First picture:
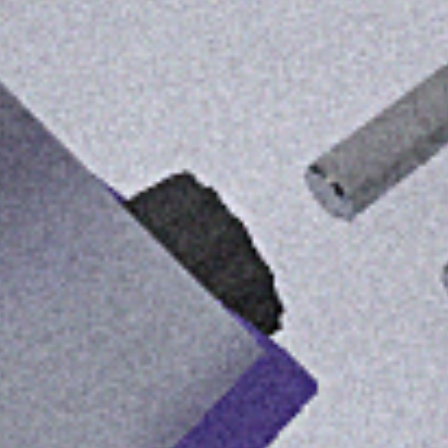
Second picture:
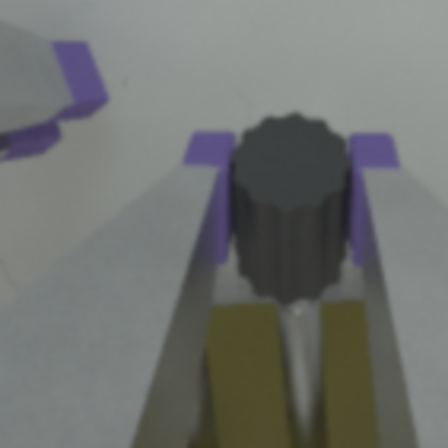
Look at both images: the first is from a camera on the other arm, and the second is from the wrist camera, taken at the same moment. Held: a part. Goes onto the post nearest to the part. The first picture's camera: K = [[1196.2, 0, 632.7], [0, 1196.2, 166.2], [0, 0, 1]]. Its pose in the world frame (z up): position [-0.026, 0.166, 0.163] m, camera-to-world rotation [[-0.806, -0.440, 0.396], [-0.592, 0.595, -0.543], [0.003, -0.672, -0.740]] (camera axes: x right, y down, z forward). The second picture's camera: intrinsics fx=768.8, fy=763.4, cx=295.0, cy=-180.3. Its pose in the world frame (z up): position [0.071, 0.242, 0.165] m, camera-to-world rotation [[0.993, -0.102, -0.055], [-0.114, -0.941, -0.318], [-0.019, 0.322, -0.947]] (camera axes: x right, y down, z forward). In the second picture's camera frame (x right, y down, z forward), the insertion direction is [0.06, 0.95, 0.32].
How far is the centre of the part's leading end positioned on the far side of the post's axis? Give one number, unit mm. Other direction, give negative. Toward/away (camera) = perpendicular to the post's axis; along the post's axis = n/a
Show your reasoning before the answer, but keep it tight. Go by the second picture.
The second picture: leading end at (291, 250), post at (296, 292)
The first picture: leading end at (227, 252), post at (325, 196)
Let g be the gap along the axis, d the offset away from the second picture's camera, and s the offset to the right in the second picture
s ≈ -0.3 mm
In the second picture it looks 6.4 mm out along the axis: 0.64 g + 0.77 d = 6.4
In the first picture it looks 11.6 mm out along the axis: 0.94 g + 0.24 d + 0.23 s = 11.6
Solving: g = 13.1 mm, d = -2.5 mm
Final answer: -2.5
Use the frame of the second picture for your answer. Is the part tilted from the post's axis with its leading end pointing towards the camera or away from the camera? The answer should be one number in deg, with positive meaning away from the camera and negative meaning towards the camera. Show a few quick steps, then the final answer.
If it were straight, the part would be seen about 42° from end-on
It's seen about 37° from end-on
Its rear end leans 42 - 37 = 5° towards the camera, so its leading end points away from the camera
Final answer: 5
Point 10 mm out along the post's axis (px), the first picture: (255, 249)
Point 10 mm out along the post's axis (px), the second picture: (292, 250)
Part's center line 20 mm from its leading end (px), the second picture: (290, 167)
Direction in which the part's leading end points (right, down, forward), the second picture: [0.00, 0.91, 0.41]
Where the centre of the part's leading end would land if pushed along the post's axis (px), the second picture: (295, 305)
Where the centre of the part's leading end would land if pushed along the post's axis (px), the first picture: (321, 181)
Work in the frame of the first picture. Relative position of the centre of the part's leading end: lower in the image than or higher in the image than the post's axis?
Higher
